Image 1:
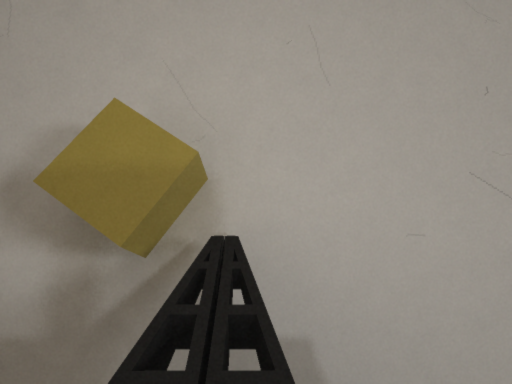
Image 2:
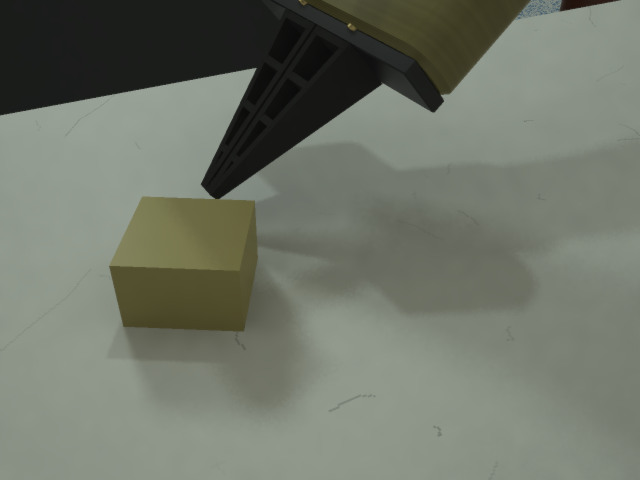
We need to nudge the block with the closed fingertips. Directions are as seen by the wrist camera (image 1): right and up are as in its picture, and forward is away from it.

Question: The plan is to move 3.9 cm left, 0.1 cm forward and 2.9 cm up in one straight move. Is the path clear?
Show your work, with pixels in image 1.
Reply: Path of the gripper's tip: (225, 240) to (115, 159)
Height above the table: 1.3 cm to 2.2 cm
After 2.1 cm, a finger hits the block at (165, 202).
Answer: No.
